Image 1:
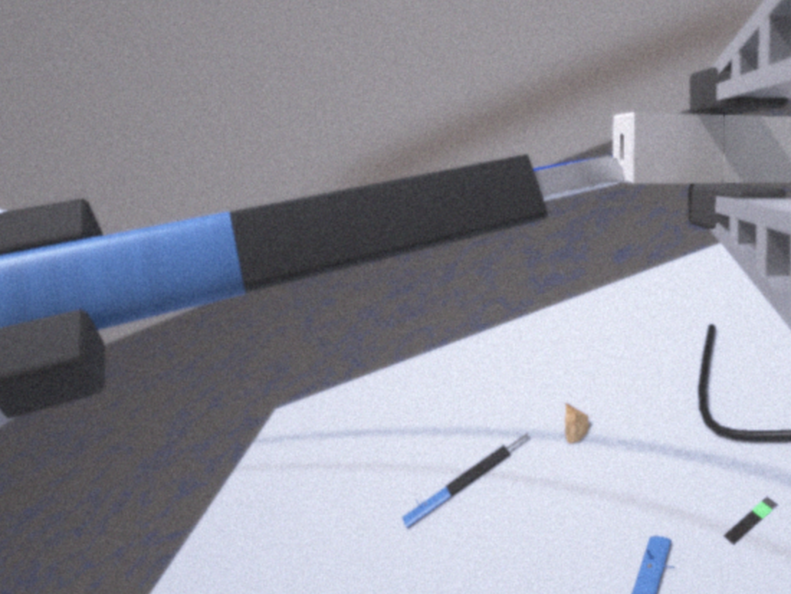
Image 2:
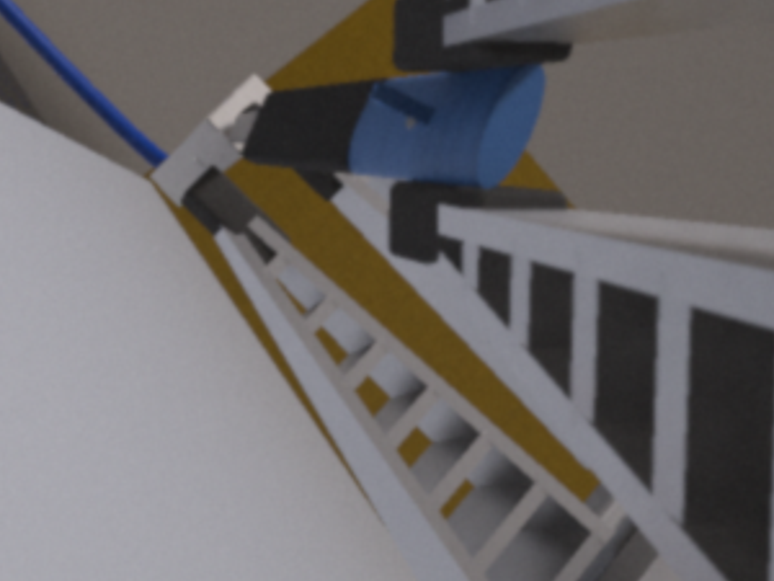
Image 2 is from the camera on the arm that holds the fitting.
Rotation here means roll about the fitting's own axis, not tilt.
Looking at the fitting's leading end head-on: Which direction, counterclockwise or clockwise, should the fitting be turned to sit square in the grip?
Clockwise
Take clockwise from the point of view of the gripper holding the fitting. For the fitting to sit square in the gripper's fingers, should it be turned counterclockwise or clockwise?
Counterclockwise
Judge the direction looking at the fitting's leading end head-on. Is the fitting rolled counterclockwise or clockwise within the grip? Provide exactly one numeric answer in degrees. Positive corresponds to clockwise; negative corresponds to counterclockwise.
-23
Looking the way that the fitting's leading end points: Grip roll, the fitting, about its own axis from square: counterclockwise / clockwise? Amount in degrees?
Clockwise, 23 deg
